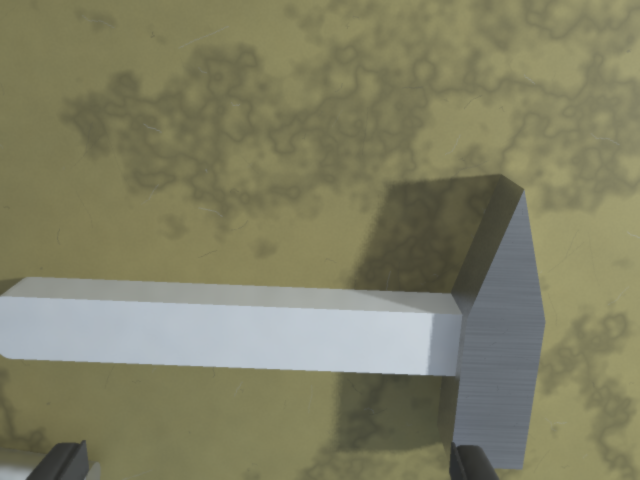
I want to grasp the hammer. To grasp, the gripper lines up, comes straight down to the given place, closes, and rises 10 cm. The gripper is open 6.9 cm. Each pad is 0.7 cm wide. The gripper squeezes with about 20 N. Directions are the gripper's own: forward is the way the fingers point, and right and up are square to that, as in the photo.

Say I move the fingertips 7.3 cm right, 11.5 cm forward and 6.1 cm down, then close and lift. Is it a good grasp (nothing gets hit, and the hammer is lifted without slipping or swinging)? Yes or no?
Yes

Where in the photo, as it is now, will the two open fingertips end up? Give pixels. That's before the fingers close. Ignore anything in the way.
(393, 407) and (567, 408)

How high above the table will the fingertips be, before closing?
0.7 cm

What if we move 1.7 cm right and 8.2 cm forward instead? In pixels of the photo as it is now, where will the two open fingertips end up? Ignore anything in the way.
(234, 295) and (451, 296)

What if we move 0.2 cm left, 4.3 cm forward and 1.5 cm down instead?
(146, 403) and (407, 404)

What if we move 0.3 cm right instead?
(104, 455) and (466, 457)

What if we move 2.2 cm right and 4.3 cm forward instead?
(232, 352) and (500, 354)
